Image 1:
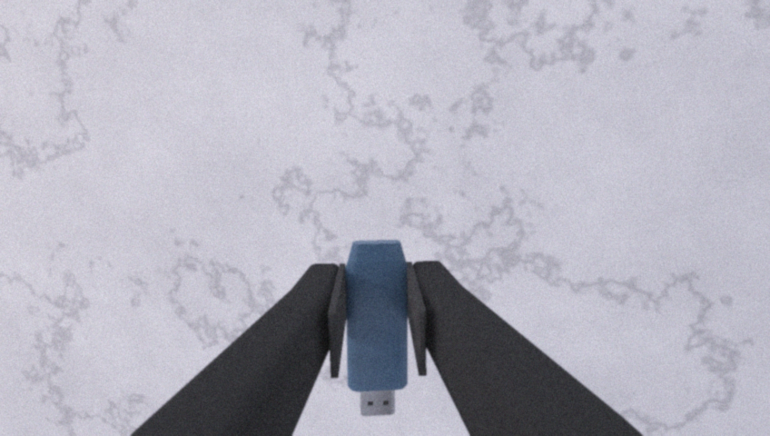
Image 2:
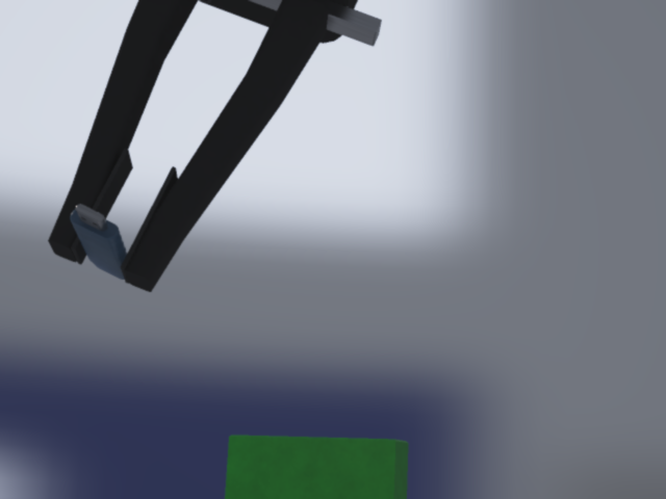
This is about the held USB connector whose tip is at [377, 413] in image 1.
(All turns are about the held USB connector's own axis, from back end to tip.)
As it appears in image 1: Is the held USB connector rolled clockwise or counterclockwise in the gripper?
Counterclockwise

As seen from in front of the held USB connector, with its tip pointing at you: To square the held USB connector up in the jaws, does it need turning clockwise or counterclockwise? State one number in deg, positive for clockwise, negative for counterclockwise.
-5

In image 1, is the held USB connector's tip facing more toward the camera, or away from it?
Away
